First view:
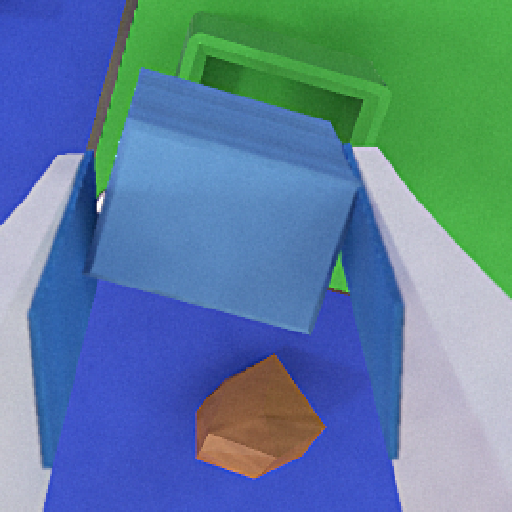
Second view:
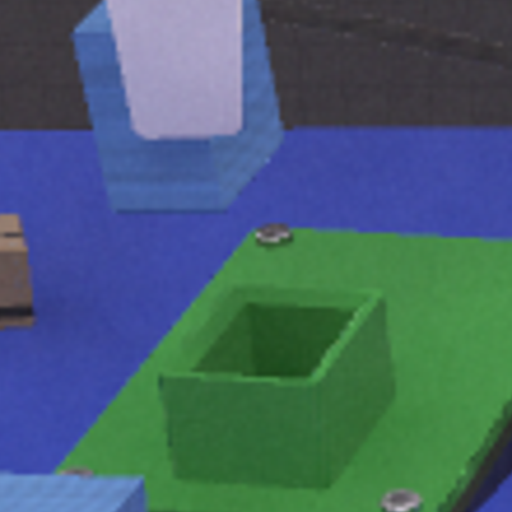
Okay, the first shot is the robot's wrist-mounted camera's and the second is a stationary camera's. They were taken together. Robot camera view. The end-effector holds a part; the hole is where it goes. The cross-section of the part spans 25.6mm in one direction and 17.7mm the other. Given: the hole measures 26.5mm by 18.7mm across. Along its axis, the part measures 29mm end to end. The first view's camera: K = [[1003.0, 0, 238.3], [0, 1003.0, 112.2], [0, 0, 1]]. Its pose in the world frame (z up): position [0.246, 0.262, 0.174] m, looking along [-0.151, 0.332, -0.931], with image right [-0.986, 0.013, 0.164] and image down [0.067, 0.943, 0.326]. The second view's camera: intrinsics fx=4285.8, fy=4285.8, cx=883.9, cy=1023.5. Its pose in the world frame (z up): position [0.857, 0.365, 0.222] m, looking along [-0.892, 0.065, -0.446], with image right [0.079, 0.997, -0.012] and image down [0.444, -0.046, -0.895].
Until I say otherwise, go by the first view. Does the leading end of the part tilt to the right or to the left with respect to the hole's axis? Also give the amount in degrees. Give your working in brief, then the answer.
Leading end at (216, 156)
20 mm back along its center line: (220, 205)
If it were straight, that would be at (217, 214)
The difference has a component of 3.8 px to the right
At about 8.85 px/mm, that's 3.8 / 8.85 = 0.4 mm
Its back end leans asin(0.4 / 20) = 1° that way, so its leading end points to the left
=> Left, 1°
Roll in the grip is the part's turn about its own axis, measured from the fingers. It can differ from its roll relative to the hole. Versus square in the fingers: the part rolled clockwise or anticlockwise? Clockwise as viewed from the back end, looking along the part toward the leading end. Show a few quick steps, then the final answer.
Across its leading end, its midline runs from (129, 131) to (302, 180)
Square in the fingers, that would run from (126, 159) to (307, 153)
So it's rolled about 18° clockwise
=> Clockwise
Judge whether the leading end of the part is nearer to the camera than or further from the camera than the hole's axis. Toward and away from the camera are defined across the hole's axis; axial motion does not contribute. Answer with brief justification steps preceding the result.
The first view: leading end at (216, 156), hole at (270, 134)
The second view: leading end at (199, 180), hole at (272, 331)
Let g be the gap along the axis, d the offset away from the first view's camera, and s the offset to the right in the first view
s ≈ -8.0 mm
In the first view it looks 1.6 mm out along the axis: 0.32 g + 0.95 d + 0.07 s = 1.6
In the second view it looks 23.0 mm out along the axis: 0.91 g - 0.01 d + 0.42 s = 23.0
Solving: g = 28.9 mm, d = -7.5 mm
=> Nearer
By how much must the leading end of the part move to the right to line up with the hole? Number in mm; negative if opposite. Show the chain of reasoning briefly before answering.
Leading end at (216, 156), hole at (270, 134)
Gap along the axis ≈ 29.0 mm
Pushed straight in, it lands at (216, 96)
Its miss has a component of 49.9 px to the left
Scale that way ≈ 6.21 px/mm
Offset = 49.9 / 6.21 = 8.0 mm
=> +8.0
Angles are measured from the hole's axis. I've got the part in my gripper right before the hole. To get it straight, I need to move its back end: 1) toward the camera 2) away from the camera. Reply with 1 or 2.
2
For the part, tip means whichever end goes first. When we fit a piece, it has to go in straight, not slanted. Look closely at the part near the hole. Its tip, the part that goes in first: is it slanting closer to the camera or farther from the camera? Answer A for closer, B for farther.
B
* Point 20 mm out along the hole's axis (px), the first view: (277, 178)
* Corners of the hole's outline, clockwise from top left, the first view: (207, 58), (365, 103), (329, 207), (175, 165)
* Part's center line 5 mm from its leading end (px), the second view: (193, 148)
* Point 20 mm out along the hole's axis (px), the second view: (255, 210)
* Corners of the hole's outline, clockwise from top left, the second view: (244, 291), (357, 297), (301, 373), (184, 366)
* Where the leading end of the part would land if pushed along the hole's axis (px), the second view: (225, 359)
